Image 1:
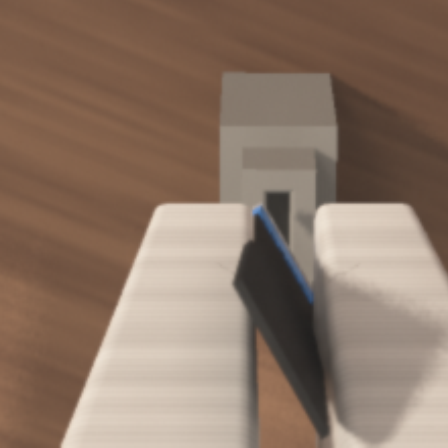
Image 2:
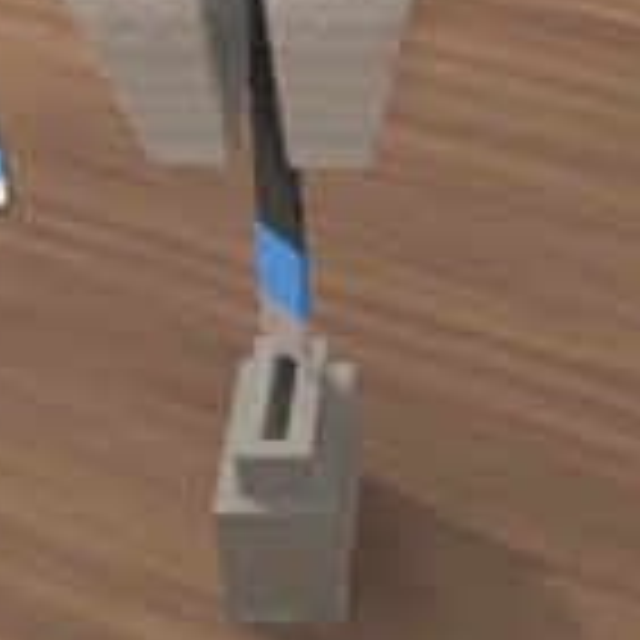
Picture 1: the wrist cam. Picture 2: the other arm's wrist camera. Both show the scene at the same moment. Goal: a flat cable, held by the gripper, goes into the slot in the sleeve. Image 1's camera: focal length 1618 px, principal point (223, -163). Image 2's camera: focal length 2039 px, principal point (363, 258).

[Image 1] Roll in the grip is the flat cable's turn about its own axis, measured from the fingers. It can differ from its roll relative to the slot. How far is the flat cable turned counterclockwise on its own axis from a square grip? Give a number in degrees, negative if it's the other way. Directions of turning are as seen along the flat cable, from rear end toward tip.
31
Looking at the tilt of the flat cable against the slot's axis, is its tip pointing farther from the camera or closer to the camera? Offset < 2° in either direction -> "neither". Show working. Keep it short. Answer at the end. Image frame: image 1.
If it were straight, the flat cable would be seen about 25° from end-on
It's seen about 6° from end-on
Its rear end leans 25 - 6 = 19° closer to the camera, so its tip points farther from the camera
Answer: Farther
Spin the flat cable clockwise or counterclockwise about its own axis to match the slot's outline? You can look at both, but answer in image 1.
Clockwise
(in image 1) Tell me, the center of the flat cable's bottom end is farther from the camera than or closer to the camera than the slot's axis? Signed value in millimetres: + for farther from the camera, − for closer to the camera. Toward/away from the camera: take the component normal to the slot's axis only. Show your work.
Image 1: tip at (285, 251), slot at (278, 249)
Image 2: tip at (287, 346), slot at (282, 394)
Let g be the gap along the axis, d the offset away from image 1's camera, and s the offset to the right in image 1
s ≈ 0.6 mm
In image 1 it looks 0.2 mm out along the axis: 0.42 g + 0.91 d = 0.2
In image 2 it looks 4.0 mm out along the axis: 0.71 g - 0.69 d - 0.1 s = 4.0
Solving: g = 4.1 mm, d = -1.7 mm
Answer: -1.7
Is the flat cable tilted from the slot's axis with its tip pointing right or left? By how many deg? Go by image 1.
1° right
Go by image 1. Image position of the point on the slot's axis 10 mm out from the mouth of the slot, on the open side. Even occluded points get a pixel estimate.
(280, 303)
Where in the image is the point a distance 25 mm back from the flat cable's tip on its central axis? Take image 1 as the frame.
(283, 291)
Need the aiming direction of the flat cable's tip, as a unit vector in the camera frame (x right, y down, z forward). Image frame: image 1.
[0.04, 0.14, 0.99]
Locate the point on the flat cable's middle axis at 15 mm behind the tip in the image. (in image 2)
(277, 180)
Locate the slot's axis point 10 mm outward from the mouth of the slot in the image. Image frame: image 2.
(273, 308)
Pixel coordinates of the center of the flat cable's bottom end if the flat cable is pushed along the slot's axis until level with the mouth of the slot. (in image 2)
(290, 381)
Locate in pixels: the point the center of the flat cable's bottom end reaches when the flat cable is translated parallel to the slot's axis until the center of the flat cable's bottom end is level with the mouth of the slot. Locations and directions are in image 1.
(284, 230)
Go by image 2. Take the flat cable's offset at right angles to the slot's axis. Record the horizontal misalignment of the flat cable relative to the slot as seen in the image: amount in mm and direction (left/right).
0.8 mm right
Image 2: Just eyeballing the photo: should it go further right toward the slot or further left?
It should go further left.
